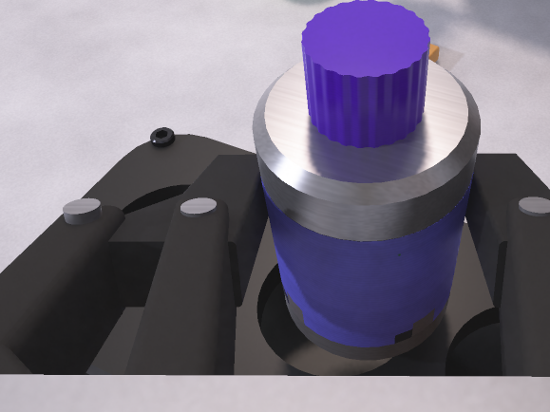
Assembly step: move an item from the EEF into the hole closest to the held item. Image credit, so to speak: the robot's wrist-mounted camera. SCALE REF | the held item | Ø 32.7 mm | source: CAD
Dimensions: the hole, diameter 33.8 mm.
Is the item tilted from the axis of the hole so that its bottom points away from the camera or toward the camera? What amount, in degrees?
3° away
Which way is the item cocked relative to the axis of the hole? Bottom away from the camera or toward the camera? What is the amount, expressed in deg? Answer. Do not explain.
3° away
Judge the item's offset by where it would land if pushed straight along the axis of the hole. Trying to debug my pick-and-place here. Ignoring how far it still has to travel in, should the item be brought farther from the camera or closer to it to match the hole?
Farther
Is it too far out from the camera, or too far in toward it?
Too far in toward the camera, 0.8 mm.
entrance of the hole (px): (337, 301)
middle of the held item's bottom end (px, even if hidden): (366, 288)
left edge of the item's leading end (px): (295, 290)
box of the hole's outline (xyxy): [257, 238, 418, 377]
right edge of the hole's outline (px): (417, 299)
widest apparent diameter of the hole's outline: 161 px
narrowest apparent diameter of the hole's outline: 137 px
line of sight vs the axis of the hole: 33°
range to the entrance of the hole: 13.2 cm
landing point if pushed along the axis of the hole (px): (366, 304)
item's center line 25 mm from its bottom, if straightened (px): (367, 206)
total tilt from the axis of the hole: 3°
